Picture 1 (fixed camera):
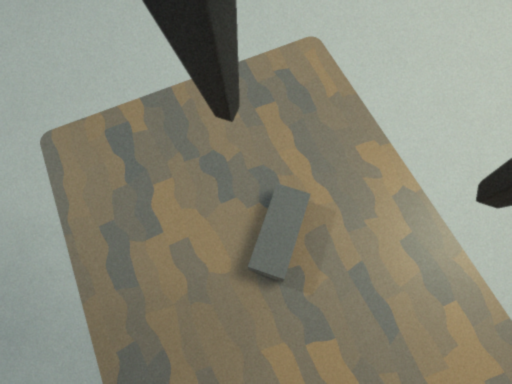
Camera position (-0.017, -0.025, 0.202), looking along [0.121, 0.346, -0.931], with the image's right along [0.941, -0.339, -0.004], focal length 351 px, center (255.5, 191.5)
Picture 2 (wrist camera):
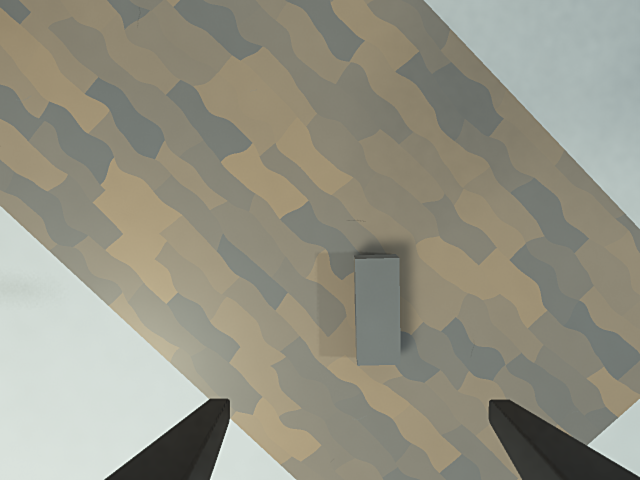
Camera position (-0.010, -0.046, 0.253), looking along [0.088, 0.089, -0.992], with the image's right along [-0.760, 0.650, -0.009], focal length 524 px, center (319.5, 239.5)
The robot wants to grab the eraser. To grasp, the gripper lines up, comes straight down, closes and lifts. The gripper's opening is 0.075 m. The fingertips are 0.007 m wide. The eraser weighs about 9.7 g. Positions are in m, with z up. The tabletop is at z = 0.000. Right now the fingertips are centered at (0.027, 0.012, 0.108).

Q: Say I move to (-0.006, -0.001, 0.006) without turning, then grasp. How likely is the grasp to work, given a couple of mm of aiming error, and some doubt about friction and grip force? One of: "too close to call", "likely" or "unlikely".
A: too close to call

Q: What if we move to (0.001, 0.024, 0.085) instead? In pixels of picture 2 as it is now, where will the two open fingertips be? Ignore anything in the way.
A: (321, 356) and (548, 357)
